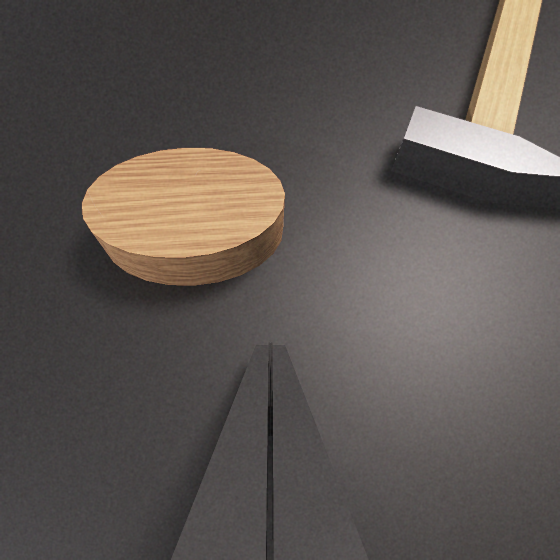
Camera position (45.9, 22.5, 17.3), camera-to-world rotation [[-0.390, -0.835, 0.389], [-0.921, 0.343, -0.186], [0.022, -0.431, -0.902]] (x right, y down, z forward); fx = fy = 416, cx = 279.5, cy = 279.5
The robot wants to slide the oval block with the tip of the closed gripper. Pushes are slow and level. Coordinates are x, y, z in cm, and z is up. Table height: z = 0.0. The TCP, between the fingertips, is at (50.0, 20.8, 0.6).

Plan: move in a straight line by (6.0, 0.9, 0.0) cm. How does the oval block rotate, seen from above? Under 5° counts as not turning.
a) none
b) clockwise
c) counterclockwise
a

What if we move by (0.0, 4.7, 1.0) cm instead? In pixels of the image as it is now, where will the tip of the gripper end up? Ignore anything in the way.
(151, 397)

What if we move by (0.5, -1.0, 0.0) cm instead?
(288, 336)

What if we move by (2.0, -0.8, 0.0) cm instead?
(269, 306)
